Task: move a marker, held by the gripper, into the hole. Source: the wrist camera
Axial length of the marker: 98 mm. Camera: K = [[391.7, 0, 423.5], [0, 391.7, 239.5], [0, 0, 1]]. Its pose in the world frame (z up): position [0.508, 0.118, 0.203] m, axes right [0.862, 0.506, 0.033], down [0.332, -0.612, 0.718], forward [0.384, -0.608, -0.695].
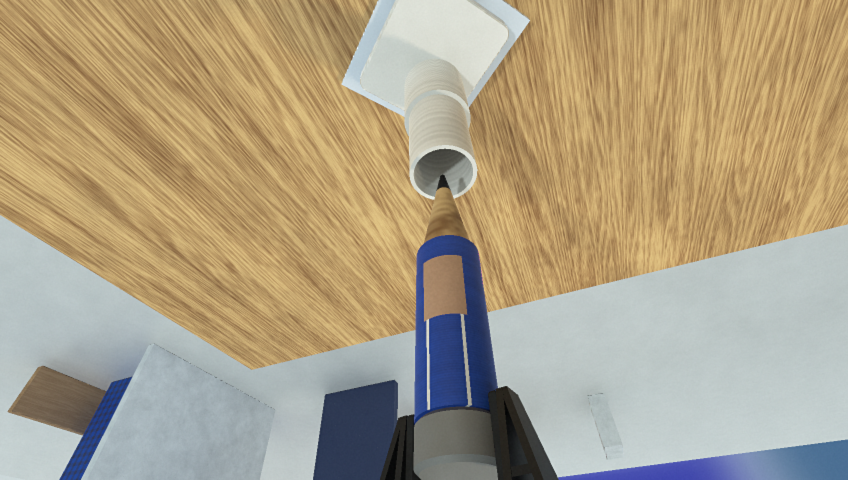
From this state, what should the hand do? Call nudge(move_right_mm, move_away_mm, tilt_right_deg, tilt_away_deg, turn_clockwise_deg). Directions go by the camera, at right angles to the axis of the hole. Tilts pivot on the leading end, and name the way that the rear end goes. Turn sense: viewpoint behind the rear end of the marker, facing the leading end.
nudge(0.4, 0.8, 2, 2, 0)
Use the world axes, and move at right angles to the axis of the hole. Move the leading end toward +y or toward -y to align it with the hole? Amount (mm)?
-y, 0.4 mm
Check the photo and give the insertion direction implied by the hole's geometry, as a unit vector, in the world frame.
[0.00, 0.00, -1.00]
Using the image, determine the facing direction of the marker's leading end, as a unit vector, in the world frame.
[0.04, -0.01, -1.00]
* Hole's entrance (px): (443, 174)
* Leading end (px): (442, 176)
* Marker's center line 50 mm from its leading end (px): (449, 281)
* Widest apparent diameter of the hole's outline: 60 px
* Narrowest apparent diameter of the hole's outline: 48 px
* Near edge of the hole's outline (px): (440, 149)
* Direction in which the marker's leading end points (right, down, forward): [0.00, -0.70, 0.71]
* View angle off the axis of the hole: 37°
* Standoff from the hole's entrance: 2.4 mm
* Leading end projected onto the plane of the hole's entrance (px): (442, 172)
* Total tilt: 2°
